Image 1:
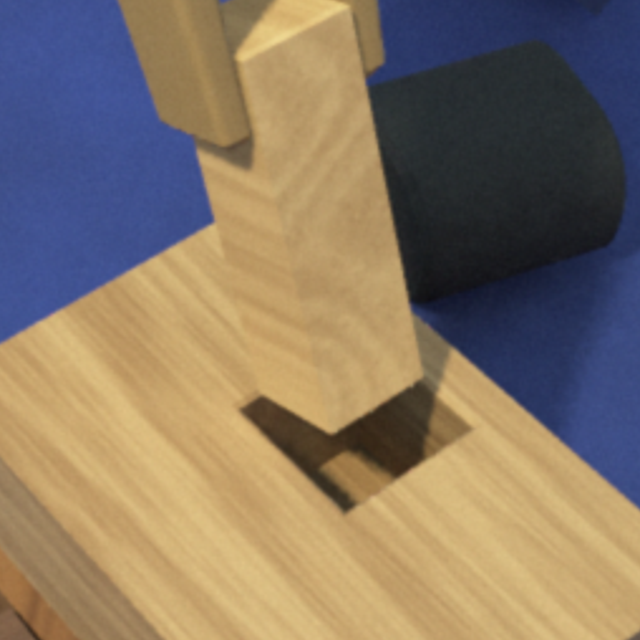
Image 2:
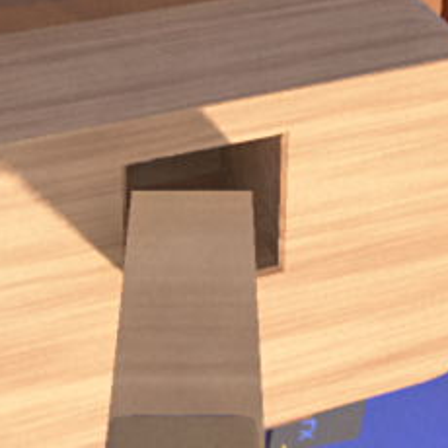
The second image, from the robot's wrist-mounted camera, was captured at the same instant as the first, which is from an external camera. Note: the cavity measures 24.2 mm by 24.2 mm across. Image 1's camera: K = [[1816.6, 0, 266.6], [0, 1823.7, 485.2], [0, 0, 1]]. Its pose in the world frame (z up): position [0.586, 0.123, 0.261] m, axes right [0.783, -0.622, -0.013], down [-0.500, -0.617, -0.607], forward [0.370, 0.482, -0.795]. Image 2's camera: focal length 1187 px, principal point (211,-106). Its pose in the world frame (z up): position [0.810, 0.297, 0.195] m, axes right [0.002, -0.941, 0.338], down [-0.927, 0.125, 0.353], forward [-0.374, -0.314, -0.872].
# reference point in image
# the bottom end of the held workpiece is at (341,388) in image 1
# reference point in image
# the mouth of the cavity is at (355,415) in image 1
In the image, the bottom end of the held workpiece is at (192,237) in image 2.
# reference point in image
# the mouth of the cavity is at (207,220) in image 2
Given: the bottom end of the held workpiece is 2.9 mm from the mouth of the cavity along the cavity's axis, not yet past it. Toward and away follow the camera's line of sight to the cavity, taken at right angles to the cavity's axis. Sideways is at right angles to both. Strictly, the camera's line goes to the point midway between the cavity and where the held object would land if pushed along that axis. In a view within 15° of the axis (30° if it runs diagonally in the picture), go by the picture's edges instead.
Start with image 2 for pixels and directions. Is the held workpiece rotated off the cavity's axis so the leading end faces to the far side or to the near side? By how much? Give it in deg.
9° to the far side
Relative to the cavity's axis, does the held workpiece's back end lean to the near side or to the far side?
near side
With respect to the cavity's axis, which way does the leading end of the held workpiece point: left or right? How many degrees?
18° right
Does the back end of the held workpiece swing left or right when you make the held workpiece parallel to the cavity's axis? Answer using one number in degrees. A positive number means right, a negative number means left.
18
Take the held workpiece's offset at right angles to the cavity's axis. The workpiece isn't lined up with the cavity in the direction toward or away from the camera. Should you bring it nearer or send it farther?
Farther
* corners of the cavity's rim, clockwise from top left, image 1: (238,405), (365,327), (474,424), (345,509)
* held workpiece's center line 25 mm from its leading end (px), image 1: (307,238)
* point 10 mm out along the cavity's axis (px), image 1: (357,369)
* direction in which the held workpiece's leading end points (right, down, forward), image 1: [0.21, 0.79, 0.58]
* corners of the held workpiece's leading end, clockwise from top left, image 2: (136,191), (247,191), (246,282), (138,282)
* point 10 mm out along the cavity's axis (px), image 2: (230,262)
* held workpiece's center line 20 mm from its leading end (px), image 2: (189,334)
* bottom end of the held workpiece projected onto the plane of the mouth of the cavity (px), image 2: (185,225)
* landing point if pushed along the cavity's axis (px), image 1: (341,401)
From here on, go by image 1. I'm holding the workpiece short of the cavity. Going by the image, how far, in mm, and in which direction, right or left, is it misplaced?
2.2 mm, left
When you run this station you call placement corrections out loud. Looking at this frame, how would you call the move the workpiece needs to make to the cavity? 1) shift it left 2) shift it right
2
